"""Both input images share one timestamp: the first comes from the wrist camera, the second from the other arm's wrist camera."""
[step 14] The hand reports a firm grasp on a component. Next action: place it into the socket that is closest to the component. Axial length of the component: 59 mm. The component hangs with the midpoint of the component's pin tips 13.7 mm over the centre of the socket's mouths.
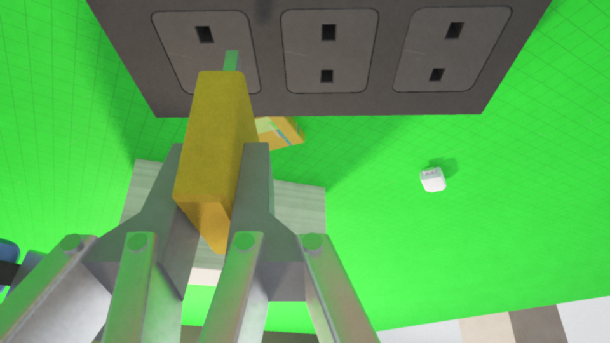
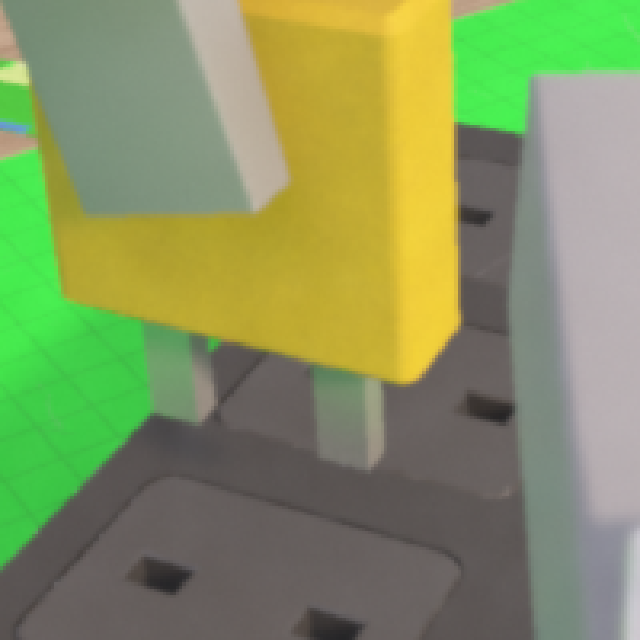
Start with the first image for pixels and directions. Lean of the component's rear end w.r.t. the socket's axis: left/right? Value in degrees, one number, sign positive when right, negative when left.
-1
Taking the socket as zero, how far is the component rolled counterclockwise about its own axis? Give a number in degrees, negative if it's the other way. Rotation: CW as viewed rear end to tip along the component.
0
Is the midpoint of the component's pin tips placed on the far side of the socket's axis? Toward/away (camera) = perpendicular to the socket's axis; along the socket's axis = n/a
no
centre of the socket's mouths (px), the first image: (211, 57)
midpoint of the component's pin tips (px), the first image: (240, 79)
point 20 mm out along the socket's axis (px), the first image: (204, 97)
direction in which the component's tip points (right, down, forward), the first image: [0.02, -0.87, 0.49]
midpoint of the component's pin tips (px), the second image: (266, 434)
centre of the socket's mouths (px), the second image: (240, 598)
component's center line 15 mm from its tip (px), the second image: (256, 326)
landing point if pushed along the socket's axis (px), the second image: (273, 527)
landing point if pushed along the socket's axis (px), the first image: (243, 52)
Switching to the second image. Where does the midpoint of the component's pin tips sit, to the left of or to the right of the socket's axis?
right
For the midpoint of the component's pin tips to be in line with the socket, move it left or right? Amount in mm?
left, 4.5 mm
